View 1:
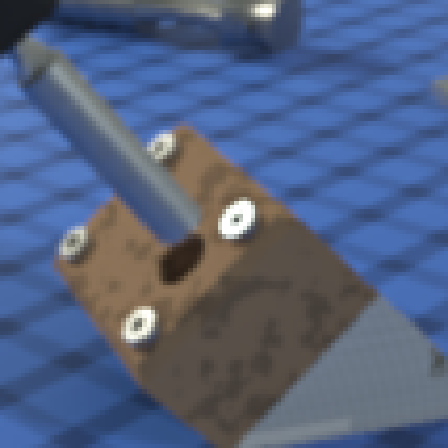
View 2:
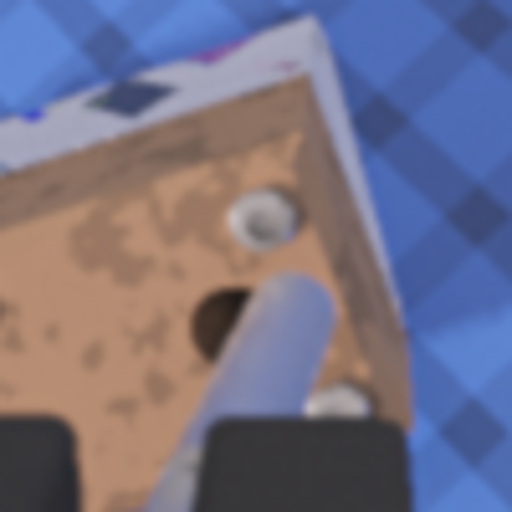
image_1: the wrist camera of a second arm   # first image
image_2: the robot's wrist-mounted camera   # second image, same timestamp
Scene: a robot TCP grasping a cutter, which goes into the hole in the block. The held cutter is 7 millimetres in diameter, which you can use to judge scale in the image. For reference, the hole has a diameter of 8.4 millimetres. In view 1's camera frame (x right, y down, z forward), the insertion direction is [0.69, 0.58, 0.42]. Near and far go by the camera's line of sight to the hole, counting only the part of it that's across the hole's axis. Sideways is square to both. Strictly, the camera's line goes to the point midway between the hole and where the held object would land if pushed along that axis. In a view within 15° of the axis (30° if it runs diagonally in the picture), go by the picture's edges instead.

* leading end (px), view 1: [183, 228]
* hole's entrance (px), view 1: [181, 259]
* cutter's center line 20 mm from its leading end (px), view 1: [86, 121]
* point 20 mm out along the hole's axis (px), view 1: [83, 174]
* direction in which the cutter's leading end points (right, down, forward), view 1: [0.65, 0.69, 0.33]
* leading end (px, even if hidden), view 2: [294, 309]
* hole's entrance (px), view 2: [236, 329]
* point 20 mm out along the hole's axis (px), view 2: [217, 454]
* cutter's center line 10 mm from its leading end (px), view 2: [271, 362]
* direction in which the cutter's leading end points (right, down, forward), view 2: [0.17, -0.26, 0.95]
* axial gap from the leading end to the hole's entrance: 7.4 mm
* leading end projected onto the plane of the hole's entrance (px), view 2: [297, 271]
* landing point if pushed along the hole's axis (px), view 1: [218, 260]
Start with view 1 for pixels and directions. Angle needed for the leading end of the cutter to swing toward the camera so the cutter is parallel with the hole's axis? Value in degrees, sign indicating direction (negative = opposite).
-6
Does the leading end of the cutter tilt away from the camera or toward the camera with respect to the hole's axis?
toward
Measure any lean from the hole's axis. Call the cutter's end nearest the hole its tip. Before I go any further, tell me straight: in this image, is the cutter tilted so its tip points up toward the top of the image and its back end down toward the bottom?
No
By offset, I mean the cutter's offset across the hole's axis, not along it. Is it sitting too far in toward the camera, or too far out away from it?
Too far in toward the camera
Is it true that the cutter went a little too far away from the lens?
No
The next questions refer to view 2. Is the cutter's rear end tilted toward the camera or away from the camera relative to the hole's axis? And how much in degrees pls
2 degrees toward
